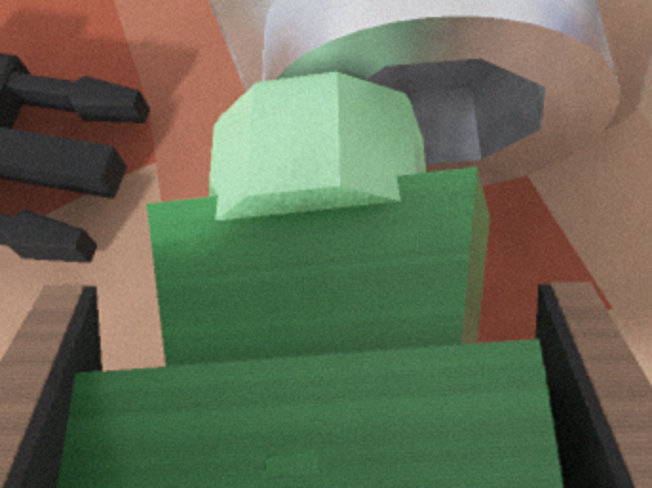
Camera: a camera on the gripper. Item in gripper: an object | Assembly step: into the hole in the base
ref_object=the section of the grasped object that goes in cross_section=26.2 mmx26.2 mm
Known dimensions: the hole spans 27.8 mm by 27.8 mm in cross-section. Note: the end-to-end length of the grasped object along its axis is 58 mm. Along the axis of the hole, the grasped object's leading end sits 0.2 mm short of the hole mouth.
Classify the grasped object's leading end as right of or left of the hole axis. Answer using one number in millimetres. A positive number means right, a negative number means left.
-15.8
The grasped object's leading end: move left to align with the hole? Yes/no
No
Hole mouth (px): (437, 116)
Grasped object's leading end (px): (319, 123)
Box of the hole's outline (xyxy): [330, 59, 544, 164]
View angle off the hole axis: 62°
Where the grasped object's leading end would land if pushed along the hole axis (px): (319, 122)
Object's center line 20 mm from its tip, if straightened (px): (321, 274)
